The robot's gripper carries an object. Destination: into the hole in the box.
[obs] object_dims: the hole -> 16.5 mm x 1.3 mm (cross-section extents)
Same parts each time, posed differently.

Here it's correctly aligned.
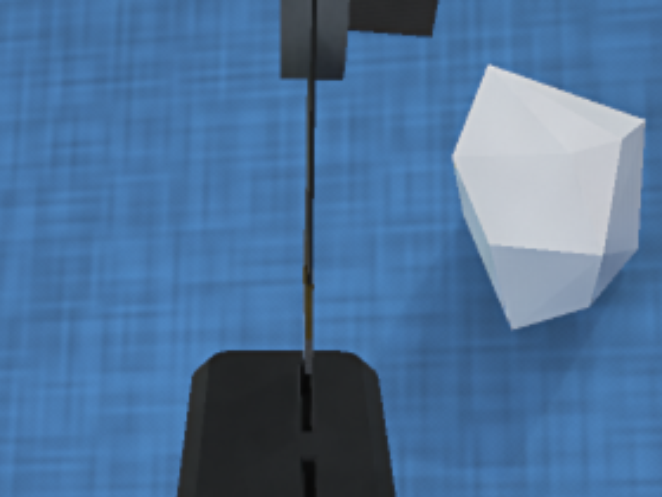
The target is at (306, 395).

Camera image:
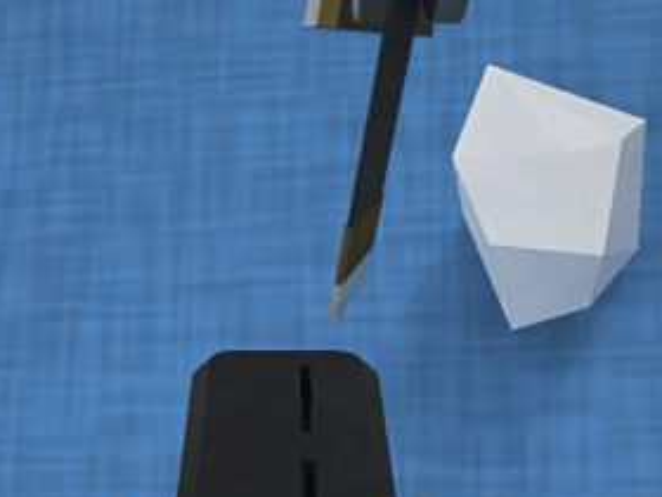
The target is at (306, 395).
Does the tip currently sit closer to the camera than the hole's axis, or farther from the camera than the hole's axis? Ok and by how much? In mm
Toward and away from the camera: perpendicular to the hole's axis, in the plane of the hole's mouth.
closer, 1.8 mm
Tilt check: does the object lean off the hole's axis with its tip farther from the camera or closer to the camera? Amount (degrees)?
closer, 4°
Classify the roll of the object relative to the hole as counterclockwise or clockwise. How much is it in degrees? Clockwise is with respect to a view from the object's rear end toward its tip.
clockwise, 16°

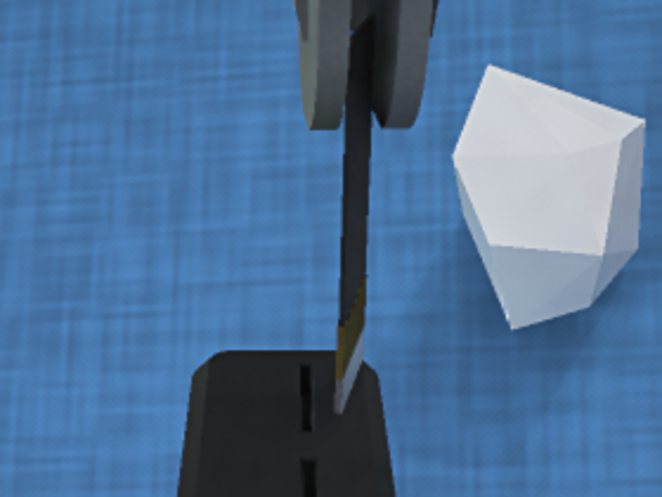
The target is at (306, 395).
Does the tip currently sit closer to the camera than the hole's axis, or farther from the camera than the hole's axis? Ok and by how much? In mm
closer, 0.6 mm
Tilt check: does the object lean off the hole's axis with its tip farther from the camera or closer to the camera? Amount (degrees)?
closer, 2°
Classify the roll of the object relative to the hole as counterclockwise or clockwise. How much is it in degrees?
clockwise, 12°
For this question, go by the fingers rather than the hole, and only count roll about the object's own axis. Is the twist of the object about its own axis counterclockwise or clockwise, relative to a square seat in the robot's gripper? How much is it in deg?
clockwise, 16°

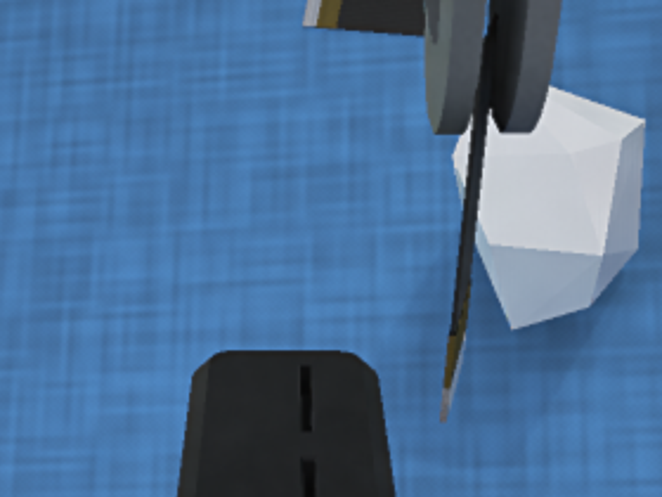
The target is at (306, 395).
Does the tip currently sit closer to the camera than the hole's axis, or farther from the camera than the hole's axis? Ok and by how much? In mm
closer, 1.7 mm
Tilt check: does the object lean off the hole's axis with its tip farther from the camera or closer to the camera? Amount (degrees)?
0°
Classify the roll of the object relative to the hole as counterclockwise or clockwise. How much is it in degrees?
clockwise, 13°
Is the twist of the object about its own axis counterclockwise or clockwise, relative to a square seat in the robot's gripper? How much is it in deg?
clockwise, 13°

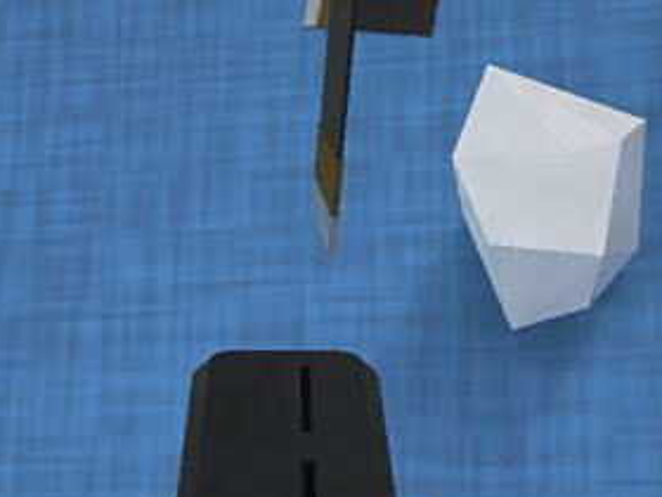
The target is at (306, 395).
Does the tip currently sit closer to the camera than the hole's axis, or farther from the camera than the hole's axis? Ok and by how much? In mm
farther, 5.9 mm
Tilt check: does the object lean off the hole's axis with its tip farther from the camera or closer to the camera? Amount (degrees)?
closer, 3°
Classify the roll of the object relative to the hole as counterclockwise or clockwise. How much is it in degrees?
counterclockwise, 5°

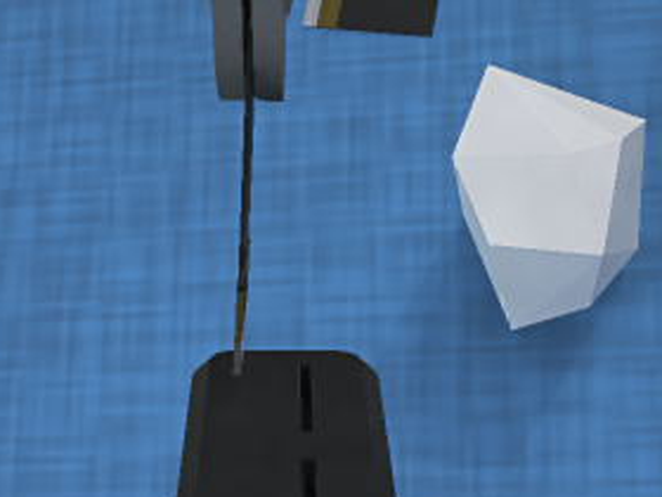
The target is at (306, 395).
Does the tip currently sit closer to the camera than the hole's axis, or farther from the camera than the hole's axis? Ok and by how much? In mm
farther, 7.5 mm
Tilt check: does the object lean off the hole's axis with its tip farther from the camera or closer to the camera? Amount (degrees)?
0°
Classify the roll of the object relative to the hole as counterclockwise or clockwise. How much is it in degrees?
clockwise, 2°
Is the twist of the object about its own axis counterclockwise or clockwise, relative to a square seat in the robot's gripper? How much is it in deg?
0°

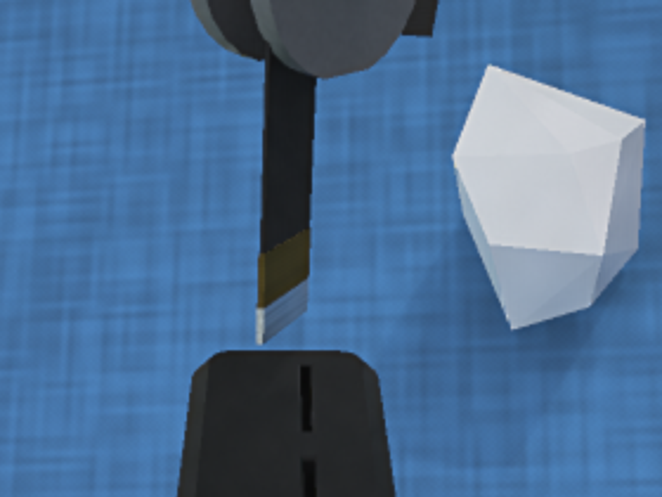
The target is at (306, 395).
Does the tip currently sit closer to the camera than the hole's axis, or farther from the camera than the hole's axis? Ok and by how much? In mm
farther, 5.9 mm
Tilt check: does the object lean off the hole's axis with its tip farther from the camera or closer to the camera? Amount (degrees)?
closer, 9°
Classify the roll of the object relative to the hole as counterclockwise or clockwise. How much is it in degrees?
clockwise, 19°

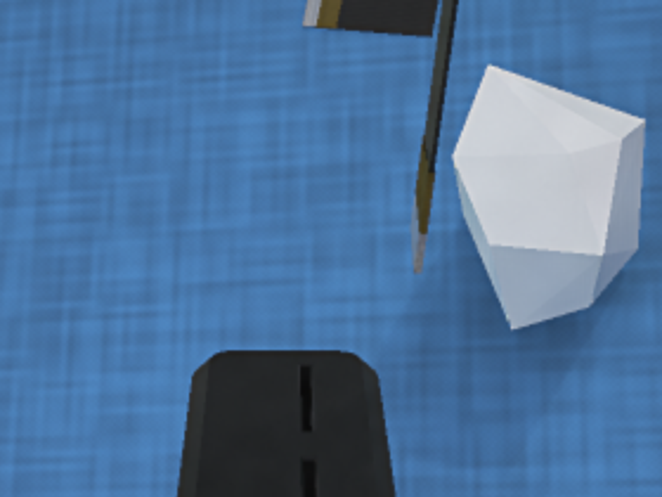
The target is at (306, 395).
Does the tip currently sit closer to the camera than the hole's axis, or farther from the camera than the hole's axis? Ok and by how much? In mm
closer, 0.1 mm
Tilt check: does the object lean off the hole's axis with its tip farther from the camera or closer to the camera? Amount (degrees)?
closer, 4°
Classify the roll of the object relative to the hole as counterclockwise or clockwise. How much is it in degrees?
clockwise, 4°
